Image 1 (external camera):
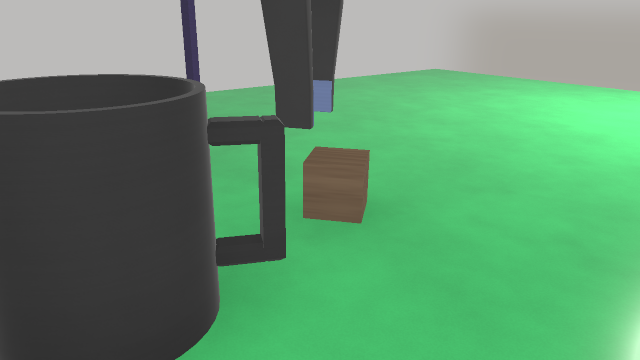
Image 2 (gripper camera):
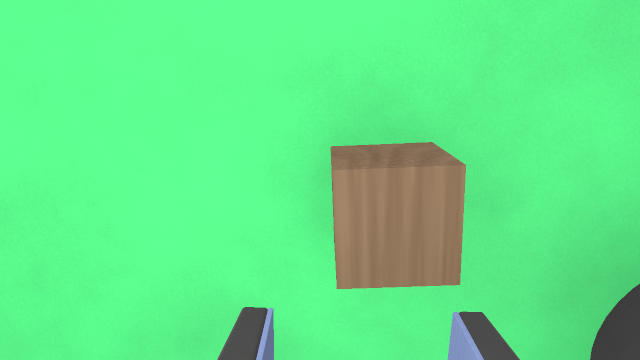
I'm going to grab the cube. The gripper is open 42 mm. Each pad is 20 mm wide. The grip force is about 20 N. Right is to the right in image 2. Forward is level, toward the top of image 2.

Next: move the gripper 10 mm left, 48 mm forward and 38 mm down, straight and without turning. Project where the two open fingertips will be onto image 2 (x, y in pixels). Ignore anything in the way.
[250, 126] and [390, 129]

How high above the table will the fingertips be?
17 mm

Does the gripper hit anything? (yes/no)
yes

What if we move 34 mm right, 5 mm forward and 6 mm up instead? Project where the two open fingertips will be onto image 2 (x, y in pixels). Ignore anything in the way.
[423, 344] and [612, 348]
